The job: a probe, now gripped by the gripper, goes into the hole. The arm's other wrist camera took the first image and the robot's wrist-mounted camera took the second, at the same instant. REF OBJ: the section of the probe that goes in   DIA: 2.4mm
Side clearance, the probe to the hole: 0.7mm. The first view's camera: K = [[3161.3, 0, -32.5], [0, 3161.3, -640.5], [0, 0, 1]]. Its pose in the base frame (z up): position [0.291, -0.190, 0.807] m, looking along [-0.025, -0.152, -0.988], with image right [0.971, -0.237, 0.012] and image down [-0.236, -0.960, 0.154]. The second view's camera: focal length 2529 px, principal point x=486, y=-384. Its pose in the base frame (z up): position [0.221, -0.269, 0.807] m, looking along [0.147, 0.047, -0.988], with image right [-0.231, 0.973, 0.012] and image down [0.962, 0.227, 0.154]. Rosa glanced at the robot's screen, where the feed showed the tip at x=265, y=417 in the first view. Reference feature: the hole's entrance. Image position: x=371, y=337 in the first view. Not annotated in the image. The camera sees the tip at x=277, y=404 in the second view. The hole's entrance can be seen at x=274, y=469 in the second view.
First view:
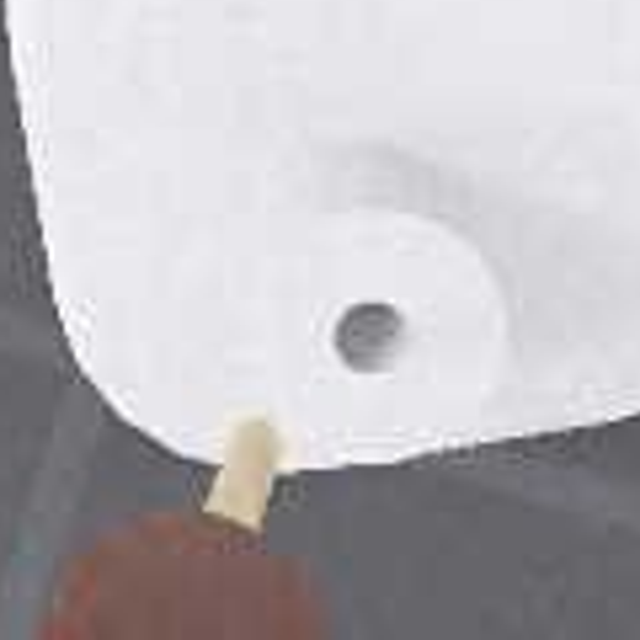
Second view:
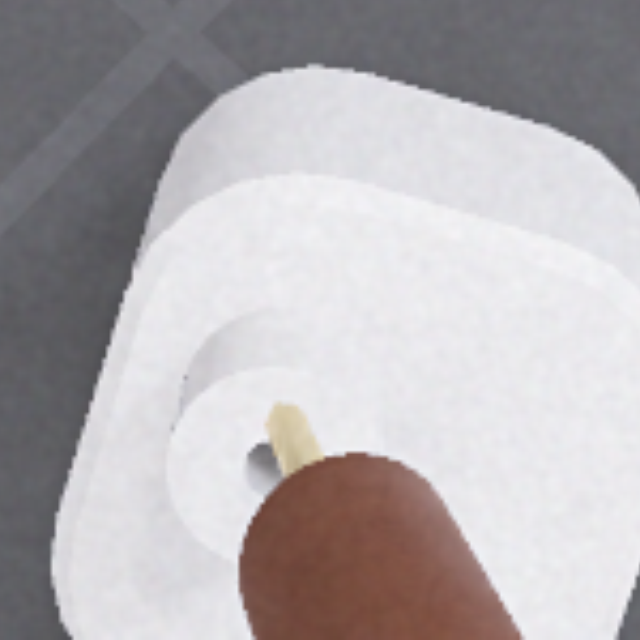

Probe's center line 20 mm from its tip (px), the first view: x=206, y=593
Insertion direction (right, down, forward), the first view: [-0.01, -0.15, 0.99]
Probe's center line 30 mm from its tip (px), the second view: x=367, y=605
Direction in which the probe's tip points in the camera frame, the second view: [-0.22, -0.01, 0.98]
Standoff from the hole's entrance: 4 mm
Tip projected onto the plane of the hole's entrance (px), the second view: x=281, y=377
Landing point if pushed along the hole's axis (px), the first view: x=257, y=381
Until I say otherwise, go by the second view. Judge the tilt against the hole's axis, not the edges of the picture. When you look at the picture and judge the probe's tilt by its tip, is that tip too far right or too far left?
The tip is too far left.
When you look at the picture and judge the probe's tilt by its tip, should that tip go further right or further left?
The tip should go further right.
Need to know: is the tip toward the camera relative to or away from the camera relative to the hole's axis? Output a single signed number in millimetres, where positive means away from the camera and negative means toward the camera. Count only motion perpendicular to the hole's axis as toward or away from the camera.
-6
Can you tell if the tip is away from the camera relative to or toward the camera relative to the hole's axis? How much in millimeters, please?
Toward, 6 mm
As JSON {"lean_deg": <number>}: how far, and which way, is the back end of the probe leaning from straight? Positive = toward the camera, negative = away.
{"lean_deg": 10}
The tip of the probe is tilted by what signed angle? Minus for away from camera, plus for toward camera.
-10°
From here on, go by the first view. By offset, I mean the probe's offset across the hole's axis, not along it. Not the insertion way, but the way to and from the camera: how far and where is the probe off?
1 mm too far from the camera
